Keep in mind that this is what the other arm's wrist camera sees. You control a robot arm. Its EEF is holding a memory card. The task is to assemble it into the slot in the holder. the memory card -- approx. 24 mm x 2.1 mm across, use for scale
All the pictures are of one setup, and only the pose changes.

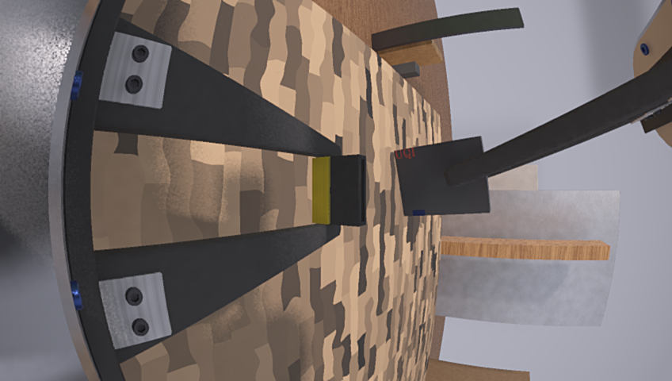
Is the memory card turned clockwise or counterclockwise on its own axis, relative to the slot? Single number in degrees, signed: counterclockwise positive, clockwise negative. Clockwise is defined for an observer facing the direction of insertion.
10
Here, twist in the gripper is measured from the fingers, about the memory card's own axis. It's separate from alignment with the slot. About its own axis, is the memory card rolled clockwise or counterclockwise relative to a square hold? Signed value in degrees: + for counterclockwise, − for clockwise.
9
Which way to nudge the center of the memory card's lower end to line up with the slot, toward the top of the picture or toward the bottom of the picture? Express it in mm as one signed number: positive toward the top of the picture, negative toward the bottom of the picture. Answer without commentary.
-2.5
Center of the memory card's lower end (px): [400, 183]

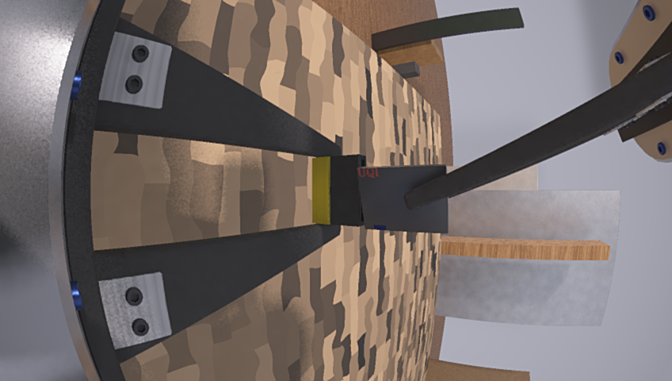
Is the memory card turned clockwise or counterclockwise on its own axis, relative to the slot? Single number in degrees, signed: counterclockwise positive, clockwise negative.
19
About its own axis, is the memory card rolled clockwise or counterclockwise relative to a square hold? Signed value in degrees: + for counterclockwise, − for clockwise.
19
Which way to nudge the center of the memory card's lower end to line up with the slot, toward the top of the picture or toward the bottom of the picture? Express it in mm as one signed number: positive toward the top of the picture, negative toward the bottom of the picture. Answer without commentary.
3.2
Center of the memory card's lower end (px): [361, 198]

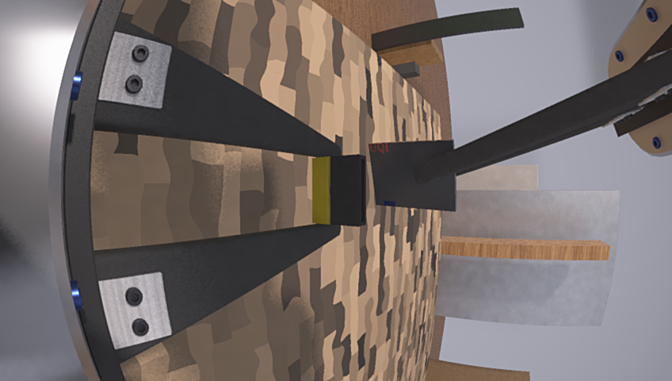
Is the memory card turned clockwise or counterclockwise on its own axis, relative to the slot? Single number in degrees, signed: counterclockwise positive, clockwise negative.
17
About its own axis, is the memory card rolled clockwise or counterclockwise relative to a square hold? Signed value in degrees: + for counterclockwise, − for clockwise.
17
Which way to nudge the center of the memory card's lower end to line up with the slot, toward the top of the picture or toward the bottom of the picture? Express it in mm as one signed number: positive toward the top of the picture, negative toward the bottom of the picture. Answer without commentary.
-6.1
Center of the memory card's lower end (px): [373, 174]

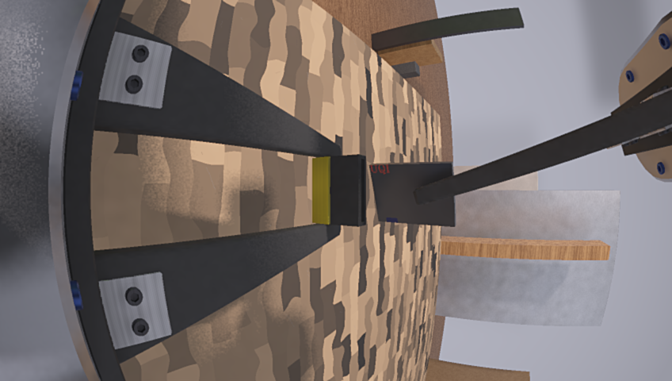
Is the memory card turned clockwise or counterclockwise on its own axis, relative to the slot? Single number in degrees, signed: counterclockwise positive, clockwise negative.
22
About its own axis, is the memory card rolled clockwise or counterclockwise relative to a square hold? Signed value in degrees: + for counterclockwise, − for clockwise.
20
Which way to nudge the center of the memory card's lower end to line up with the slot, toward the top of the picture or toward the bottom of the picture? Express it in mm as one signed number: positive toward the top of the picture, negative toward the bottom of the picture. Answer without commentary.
1.1
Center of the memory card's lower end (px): [374, 193]

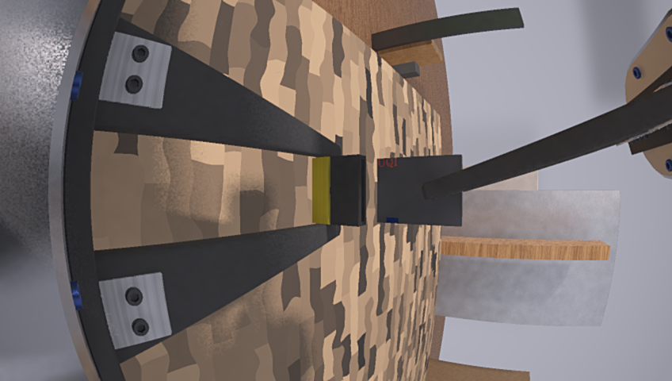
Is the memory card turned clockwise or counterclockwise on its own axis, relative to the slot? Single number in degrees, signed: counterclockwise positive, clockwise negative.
0
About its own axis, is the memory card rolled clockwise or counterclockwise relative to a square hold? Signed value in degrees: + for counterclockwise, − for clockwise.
0
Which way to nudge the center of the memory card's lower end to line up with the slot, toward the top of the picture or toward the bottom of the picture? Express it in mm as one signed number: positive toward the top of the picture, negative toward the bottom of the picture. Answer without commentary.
0.0
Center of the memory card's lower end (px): [378, 190]

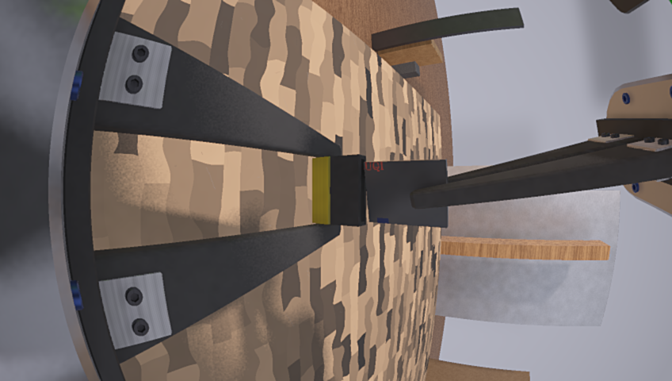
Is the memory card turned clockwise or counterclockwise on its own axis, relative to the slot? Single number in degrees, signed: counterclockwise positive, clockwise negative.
12
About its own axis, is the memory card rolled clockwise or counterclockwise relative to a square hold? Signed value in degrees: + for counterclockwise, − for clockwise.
-1
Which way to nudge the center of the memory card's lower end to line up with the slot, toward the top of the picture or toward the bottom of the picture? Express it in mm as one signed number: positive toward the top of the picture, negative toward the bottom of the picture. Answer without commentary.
0.7
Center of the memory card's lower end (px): [367, 192]

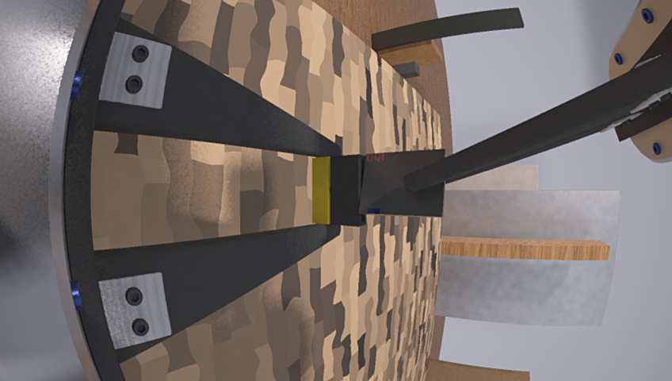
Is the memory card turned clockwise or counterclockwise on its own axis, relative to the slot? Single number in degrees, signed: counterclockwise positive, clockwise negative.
-15
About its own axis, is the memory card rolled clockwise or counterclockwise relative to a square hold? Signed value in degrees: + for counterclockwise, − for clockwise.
-15
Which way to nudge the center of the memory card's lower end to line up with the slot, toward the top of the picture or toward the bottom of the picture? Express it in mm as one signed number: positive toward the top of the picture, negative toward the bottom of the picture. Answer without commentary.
-2.7
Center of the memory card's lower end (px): [363, 183]

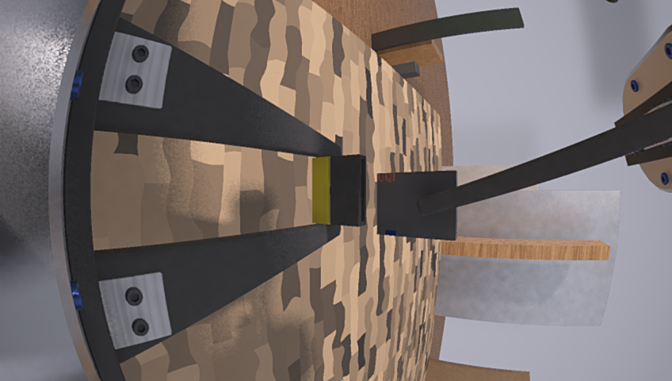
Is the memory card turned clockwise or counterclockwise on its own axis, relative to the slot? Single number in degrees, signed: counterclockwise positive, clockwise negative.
0
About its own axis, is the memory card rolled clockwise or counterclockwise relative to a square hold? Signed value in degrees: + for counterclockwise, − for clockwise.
0
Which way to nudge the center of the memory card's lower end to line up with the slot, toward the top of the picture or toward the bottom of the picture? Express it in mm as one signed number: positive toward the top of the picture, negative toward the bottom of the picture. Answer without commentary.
5.2
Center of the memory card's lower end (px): [377, 203]
